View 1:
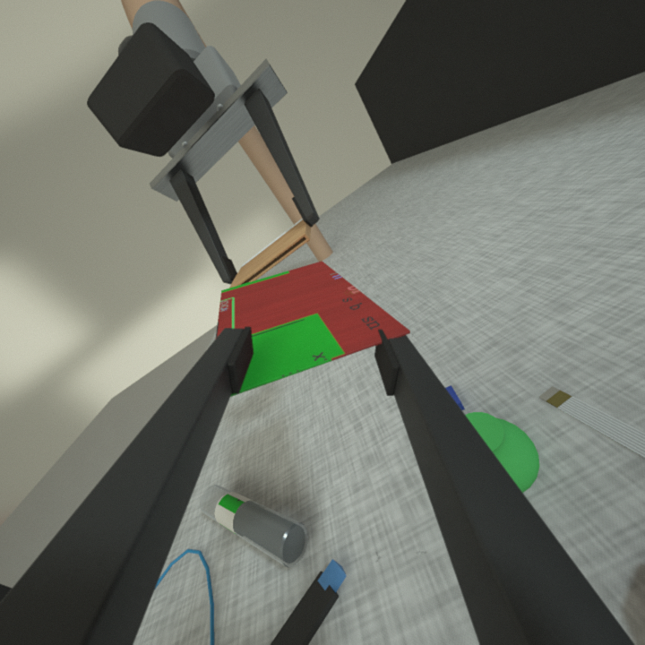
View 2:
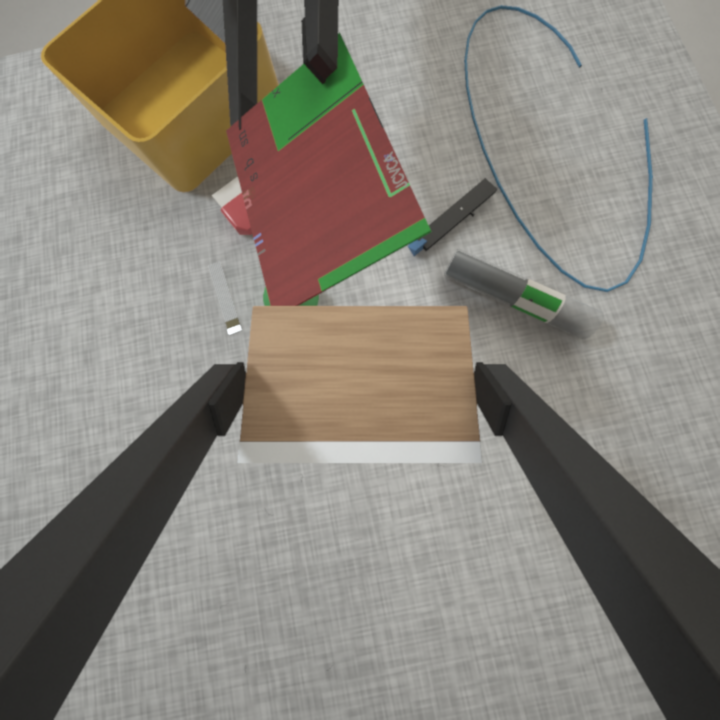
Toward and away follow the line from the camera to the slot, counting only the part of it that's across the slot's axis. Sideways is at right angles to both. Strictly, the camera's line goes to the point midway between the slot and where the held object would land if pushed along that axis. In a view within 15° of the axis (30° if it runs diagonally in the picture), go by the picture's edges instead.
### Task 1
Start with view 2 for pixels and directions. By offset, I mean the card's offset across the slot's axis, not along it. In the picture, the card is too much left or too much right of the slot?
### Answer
Too much left
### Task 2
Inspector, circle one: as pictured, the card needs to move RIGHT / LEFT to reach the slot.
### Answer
Right
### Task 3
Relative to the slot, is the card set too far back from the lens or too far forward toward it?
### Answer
Too far back from the lens, 3.4 mm.
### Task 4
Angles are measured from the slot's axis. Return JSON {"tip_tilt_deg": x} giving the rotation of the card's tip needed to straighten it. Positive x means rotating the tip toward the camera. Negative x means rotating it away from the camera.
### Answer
{"tip_tilt_deg": -3}
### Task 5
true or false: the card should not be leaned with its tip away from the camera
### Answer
false
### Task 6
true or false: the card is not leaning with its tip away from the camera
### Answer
true
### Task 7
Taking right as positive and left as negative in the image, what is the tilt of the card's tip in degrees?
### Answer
17°
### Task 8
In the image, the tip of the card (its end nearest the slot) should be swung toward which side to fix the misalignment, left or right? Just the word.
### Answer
left
